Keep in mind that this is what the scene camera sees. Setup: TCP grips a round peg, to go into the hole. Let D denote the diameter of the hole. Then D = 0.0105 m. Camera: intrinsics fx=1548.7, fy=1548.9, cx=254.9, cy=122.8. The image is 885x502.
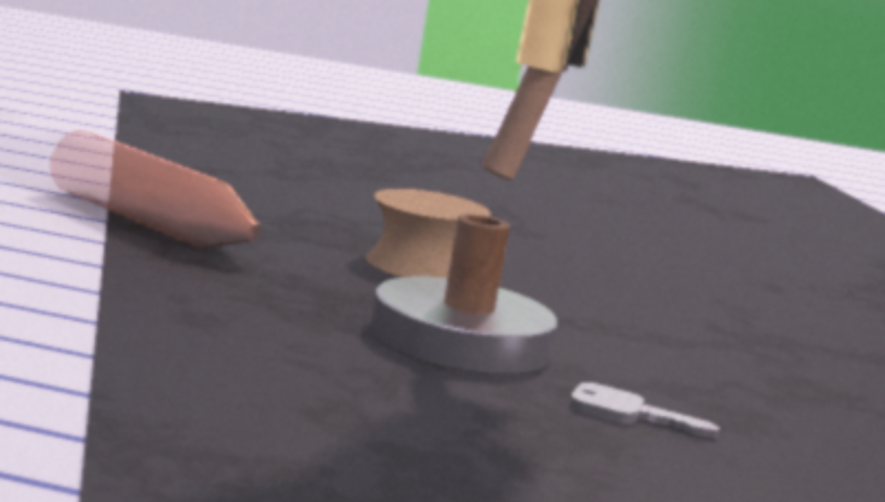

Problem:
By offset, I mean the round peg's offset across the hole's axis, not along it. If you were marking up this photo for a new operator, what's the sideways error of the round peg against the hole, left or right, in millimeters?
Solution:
Right, 1.4 mm
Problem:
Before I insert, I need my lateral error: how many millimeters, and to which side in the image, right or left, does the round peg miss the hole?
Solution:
1.4 mm, right
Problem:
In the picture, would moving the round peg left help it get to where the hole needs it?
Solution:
Yes
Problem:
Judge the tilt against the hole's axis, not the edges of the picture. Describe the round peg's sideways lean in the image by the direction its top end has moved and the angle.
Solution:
Right, 15°
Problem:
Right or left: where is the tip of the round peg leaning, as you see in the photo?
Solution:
left
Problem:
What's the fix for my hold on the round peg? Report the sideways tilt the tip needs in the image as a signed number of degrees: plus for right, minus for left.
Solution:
15°
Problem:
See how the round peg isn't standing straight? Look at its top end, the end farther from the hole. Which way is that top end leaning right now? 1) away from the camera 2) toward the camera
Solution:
1
